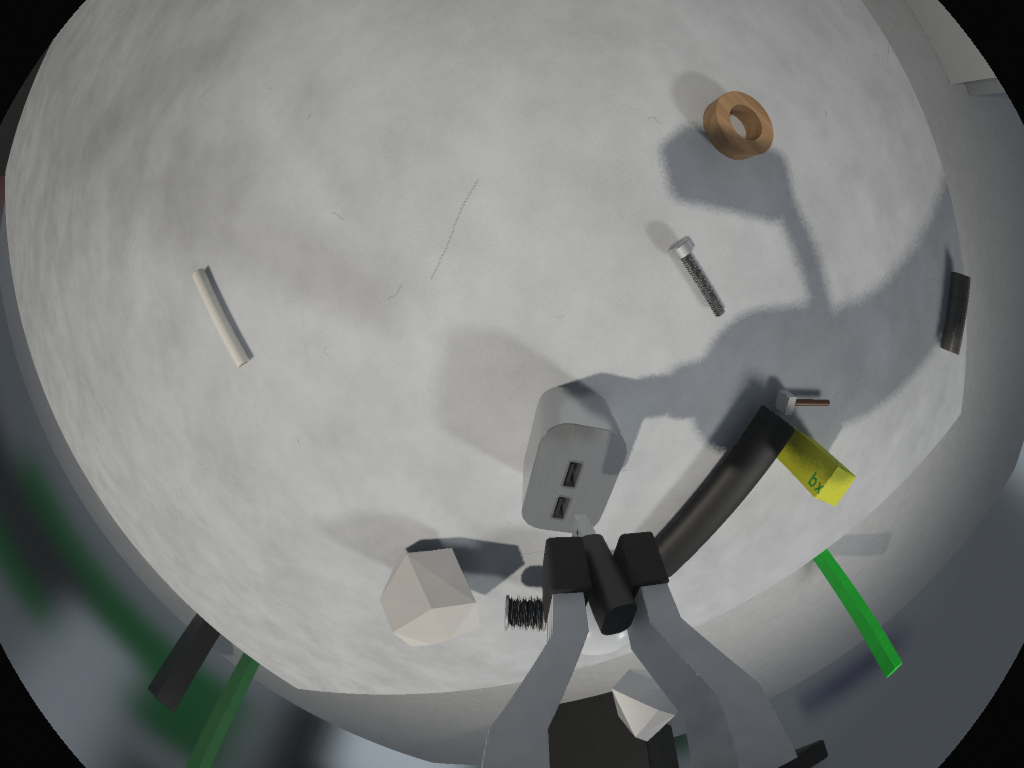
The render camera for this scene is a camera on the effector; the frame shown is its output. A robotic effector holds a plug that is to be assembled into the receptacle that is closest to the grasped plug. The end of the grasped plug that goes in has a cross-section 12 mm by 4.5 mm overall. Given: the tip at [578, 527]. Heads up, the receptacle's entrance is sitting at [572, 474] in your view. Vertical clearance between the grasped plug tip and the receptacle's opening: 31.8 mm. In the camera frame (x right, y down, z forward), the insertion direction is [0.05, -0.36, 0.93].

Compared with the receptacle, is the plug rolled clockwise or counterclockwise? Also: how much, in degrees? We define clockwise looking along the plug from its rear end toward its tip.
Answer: 10.0° counterclockwise

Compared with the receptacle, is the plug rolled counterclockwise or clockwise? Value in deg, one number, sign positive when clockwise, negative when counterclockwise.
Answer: -10.0

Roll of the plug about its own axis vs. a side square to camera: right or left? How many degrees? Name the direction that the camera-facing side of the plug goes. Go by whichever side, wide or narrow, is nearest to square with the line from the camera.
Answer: 23.2° right

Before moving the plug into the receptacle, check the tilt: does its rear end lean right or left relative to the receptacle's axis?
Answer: right

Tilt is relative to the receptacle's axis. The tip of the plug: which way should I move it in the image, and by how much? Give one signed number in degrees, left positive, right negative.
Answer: -9.8°

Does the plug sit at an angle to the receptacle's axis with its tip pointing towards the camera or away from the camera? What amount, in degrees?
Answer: 2.6° away

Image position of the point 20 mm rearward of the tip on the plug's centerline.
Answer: [595, 566]

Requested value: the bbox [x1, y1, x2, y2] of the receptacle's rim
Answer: [562, 461, 582, 487]

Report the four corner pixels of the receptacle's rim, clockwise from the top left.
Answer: [570, 461], [582, 463], [574, 487], [562, 485]

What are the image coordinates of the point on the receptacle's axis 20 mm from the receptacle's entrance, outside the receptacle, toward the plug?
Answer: [577, 505]

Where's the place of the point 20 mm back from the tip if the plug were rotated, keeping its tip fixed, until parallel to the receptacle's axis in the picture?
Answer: [584, 570]

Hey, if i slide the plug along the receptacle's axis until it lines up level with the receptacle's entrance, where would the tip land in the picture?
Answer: [570, 475]

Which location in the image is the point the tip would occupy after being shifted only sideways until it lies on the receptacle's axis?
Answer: [580, 526]

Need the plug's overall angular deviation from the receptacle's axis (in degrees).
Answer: 10.2
